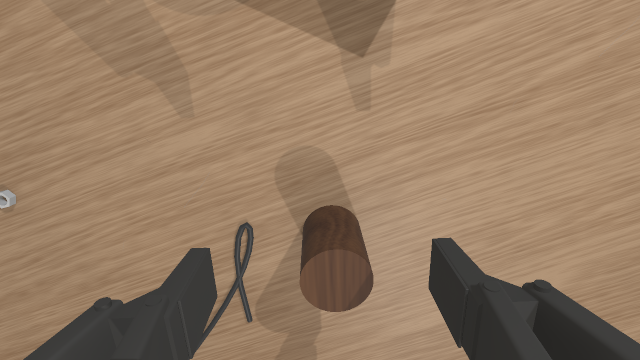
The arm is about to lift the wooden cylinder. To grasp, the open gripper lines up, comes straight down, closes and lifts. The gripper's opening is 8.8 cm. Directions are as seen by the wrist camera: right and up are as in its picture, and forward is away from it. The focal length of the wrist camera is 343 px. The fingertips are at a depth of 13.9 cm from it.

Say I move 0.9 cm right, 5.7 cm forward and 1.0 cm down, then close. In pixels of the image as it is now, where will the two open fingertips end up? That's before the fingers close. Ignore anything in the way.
[259, 262] and [413, 256]

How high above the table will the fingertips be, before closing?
3.3 cm

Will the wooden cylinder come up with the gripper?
Yes

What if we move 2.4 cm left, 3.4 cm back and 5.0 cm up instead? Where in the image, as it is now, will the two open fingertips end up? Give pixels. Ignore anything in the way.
[100, 140] and [387, 129]

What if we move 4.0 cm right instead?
[311, 272] and [527, 263]

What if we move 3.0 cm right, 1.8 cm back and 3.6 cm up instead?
[283, 185] and [531, 175]
